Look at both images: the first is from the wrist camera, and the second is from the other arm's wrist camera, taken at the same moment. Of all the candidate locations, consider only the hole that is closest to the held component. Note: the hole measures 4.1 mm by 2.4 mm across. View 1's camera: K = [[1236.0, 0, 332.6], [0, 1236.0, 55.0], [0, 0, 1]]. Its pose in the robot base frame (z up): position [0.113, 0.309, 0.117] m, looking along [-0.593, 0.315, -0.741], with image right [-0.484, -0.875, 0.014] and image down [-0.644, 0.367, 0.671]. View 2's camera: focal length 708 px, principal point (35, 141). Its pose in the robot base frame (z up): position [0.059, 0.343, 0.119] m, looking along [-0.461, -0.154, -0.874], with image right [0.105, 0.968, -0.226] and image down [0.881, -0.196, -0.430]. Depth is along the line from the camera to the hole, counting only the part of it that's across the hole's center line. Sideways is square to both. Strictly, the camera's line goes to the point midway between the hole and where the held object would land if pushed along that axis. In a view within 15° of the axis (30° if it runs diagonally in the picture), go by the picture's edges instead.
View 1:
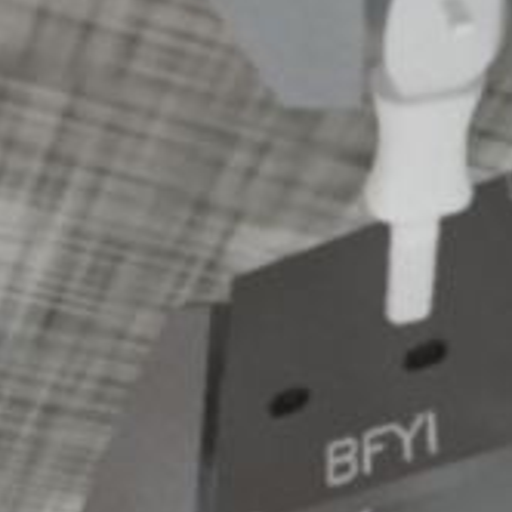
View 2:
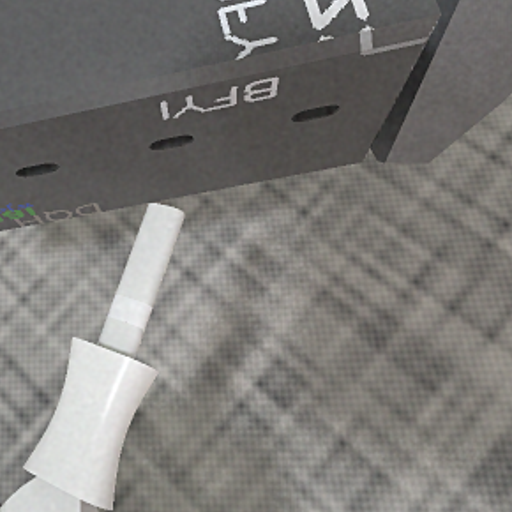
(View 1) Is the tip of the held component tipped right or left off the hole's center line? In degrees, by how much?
26 deg left
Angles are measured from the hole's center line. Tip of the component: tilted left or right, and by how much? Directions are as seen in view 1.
Left by 26°
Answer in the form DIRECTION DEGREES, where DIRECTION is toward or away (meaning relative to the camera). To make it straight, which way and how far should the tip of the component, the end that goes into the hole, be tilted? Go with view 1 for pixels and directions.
toward 16
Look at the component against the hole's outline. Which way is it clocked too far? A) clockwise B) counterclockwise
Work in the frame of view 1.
B
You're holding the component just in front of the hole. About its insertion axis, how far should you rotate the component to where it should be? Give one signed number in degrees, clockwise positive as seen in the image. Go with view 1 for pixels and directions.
+15°
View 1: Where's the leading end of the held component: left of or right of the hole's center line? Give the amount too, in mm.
1.1 mm right
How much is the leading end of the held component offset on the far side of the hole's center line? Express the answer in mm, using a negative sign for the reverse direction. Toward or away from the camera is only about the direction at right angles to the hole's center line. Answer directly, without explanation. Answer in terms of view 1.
-1.6
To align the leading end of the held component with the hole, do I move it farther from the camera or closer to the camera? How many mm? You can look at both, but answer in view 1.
1.6 mm farther
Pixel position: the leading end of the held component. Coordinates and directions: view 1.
(408, 311)
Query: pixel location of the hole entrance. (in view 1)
(424, 354)
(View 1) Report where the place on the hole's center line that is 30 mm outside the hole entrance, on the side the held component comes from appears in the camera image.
(243, 127)
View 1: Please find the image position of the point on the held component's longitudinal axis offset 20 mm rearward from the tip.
(422, 135)
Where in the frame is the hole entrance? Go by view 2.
(171, 142)
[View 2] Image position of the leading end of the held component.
(166, 208)
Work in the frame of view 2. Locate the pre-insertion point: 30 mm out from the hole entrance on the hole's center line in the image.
(244, 480)
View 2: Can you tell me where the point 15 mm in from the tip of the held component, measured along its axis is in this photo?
(110, 364)
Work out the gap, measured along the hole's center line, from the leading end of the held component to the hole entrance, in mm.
6.7
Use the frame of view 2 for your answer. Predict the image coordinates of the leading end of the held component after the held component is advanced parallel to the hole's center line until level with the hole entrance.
(153, 143)
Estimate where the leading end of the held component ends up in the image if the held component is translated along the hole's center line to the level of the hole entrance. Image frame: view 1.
(443, 356)
